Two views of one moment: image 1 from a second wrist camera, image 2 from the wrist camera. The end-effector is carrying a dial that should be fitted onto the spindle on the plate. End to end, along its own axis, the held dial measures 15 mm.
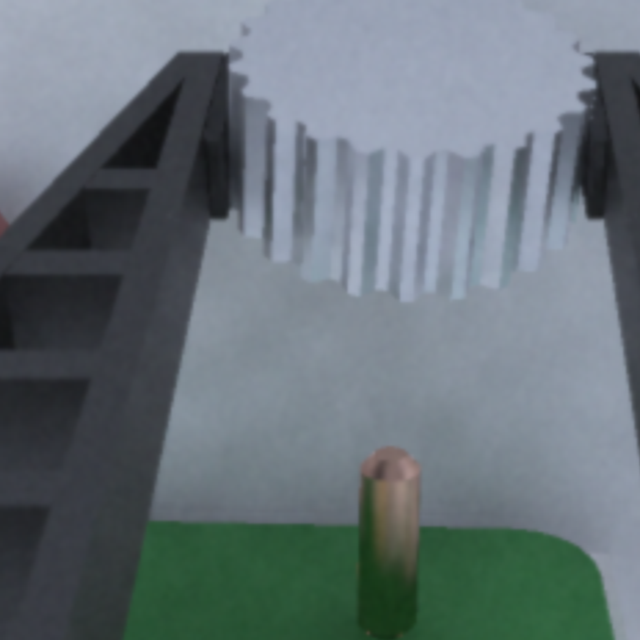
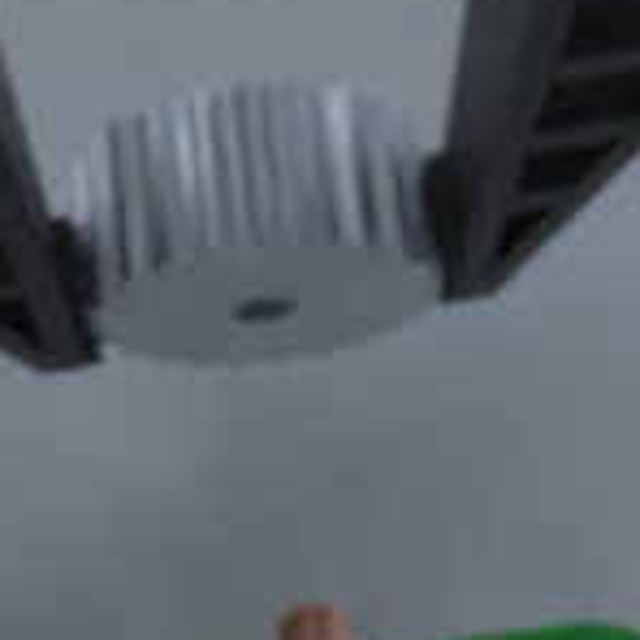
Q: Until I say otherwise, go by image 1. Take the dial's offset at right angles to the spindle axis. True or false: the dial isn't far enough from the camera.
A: True
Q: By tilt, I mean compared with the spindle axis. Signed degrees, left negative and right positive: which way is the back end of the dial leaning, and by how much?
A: +2°
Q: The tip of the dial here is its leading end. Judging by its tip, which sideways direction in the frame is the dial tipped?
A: Left
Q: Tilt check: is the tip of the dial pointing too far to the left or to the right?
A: left
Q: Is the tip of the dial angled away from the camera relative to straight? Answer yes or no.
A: yes
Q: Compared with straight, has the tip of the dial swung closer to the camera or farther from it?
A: farther
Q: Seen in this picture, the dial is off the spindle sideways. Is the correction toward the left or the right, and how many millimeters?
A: Toward the left, 1 mm
